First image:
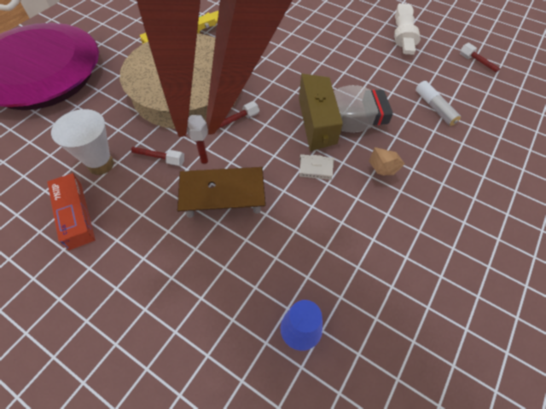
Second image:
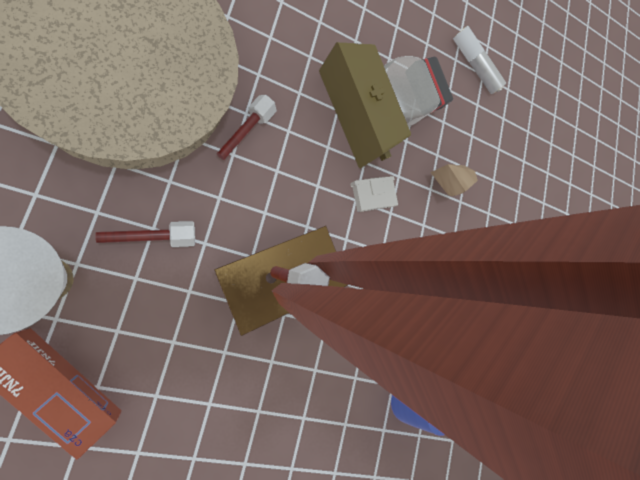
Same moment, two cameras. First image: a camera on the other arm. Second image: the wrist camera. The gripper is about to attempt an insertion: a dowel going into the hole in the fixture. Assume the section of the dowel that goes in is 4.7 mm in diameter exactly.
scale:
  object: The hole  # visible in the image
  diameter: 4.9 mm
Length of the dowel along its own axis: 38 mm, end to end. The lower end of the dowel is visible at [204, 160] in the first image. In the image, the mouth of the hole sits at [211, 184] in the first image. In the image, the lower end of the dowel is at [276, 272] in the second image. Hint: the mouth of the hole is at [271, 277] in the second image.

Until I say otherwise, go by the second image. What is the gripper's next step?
Swing the dowel's rear end 4° left and 7° toward the top of the picture, pivoting on its tip. Shift the dowel 2.8 mm right and 2.1 mm toward the bottom of the picture. Then push it straight in.
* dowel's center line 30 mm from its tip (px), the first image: [197, 131]
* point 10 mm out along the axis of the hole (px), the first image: [209, 175]
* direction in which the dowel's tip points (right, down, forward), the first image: [-0.05, 0.41, 0.91]
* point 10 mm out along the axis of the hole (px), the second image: [276, 277]
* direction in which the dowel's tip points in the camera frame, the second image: [-0.40, -0.01, 0.91]
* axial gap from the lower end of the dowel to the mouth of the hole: 20.9 mm
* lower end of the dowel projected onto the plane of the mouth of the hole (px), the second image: [265, 273]
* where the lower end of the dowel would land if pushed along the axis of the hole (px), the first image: [208, 181]
